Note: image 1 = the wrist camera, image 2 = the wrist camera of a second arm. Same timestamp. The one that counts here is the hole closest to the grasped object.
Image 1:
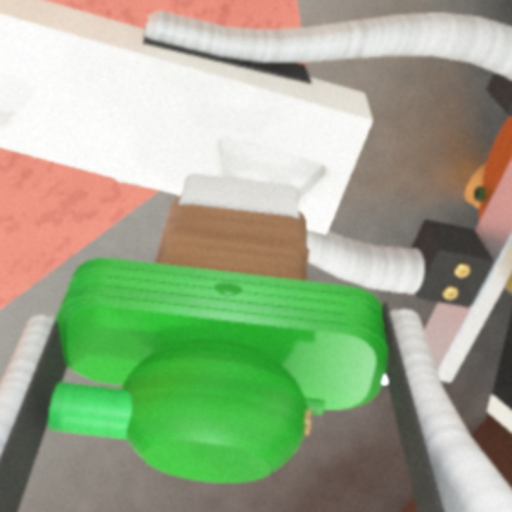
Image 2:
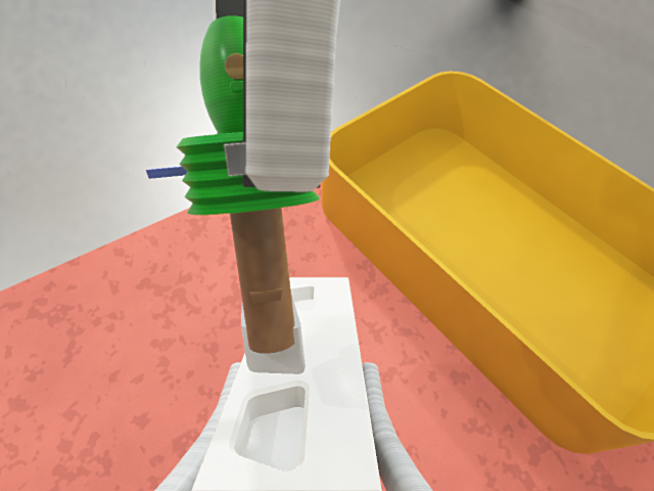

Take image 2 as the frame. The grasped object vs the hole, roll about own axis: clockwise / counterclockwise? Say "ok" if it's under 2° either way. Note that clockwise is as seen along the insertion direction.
counterclockwise
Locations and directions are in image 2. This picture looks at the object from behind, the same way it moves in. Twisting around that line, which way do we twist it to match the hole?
Clockwise.
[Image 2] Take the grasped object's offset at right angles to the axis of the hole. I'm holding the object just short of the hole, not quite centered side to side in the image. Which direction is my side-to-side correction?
Leftward.
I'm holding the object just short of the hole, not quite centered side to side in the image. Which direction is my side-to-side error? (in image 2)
Rightward.
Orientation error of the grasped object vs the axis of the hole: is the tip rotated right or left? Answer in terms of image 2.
right
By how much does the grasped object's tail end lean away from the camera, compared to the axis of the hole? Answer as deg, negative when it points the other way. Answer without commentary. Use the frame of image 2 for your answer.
1
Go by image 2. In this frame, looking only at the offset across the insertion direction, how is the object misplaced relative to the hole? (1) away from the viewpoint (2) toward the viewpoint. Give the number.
1
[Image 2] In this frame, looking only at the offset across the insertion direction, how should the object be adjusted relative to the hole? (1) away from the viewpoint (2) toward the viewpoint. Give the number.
2
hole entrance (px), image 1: (267, 176)
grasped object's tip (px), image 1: (240, 198)
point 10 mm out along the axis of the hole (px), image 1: (267, 199)
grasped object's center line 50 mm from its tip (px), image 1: (216, 388)
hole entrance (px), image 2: (271, 418)
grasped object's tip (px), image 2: (273, 349)
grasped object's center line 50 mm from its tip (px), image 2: (242, 106)
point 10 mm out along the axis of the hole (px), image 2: (270, 376)
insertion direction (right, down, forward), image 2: [0.00, 0.97, 0.25]
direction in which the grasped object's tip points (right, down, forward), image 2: [0.09, 0.97, 0.23]
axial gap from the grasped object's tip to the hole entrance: 13 mm
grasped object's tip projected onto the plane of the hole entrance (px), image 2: (275, 401)
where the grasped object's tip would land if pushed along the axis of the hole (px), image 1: (243, 169)
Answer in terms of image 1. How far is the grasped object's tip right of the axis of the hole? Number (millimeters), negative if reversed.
-6
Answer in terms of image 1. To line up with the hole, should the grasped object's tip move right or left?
right
